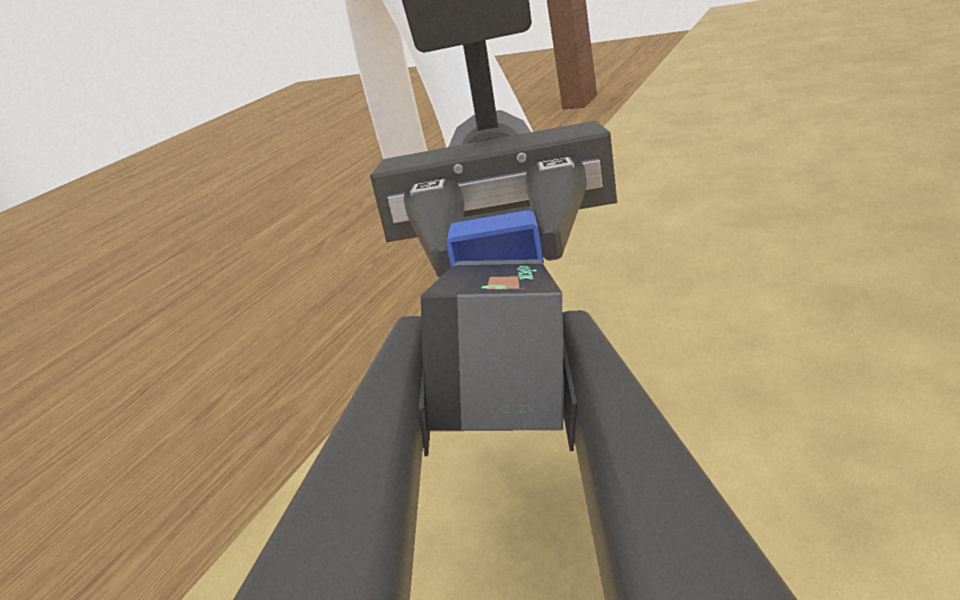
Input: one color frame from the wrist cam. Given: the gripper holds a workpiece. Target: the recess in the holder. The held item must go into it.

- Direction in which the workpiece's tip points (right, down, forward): [0.04, -0.13, 0.99]
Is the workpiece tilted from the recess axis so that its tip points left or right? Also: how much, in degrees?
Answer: Right, 1°
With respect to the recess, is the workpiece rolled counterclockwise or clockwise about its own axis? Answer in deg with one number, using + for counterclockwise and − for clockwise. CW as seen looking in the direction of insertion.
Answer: -8
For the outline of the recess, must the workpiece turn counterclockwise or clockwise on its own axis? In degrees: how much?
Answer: Counterclockwise, 8°
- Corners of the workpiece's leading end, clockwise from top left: (458, 262), (538, 260), (540, 339), (461, 340)
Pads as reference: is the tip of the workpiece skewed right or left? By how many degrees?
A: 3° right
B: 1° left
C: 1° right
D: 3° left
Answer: A
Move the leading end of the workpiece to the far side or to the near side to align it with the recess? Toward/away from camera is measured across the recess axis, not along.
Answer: Near side
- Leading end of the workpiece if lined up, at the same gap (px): (499, 295)
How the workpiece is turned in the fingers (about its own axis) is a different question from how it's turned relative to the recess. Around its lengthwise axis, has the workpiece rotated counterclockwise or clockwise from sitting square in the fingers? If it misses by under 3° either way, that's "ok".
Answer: ok
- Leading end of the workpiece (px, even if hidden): (499, 301)
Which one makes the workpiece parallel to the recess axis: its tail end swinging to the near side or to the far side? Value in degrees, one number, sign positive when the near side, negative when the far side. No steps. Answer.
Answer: -15
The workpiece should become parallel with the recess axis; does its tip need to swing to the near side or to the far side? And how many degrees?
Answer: Near side, 15°
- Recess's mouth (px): (498, 273)
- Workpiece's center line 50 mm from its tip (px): (496, 329)
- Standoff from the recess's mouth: 20.1 mm
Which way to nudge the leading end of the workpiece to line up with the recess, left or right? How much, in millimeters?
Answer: Right, 0.1 mm
